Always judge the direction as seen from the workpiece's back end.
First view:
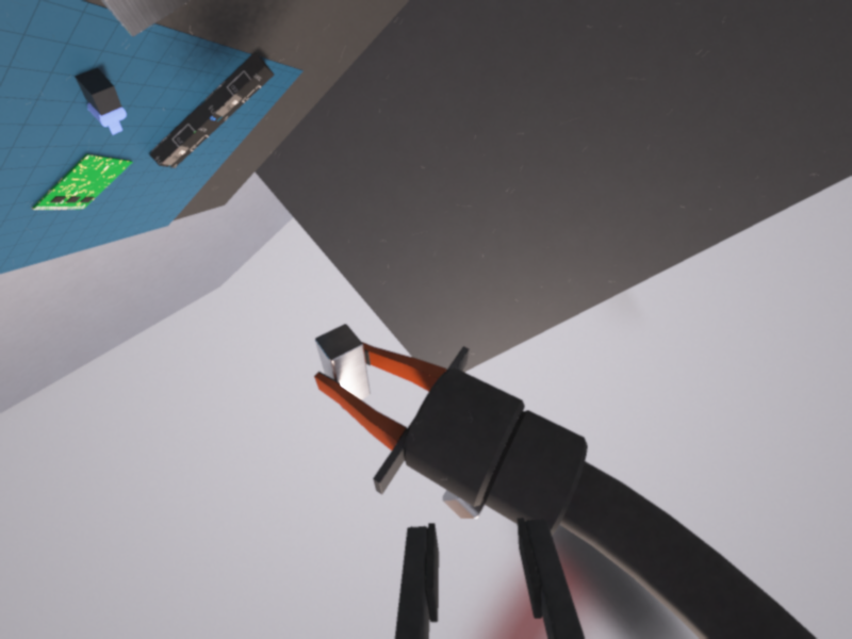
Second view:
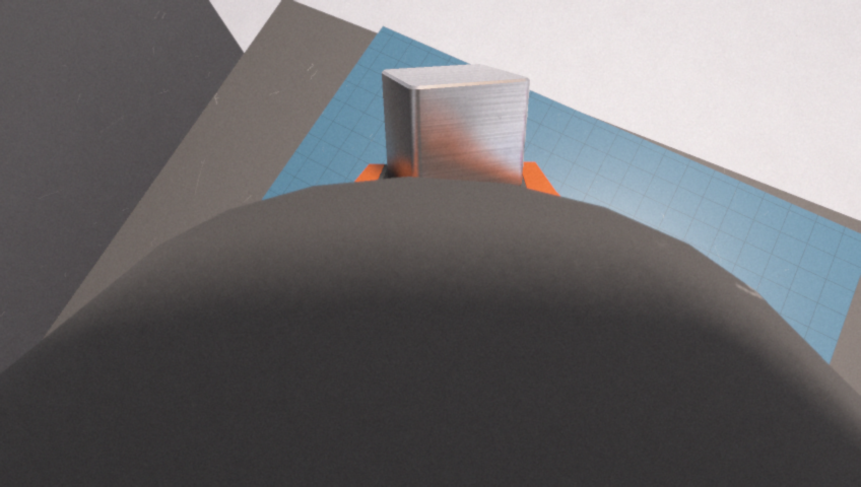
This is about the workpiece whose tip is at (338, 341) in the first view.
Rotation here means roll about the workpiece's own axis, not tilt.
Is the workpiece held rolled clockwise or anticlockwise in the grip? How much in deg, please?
22° anticlockwise
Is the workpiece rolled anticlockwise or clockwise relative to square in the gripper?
anticlockwise
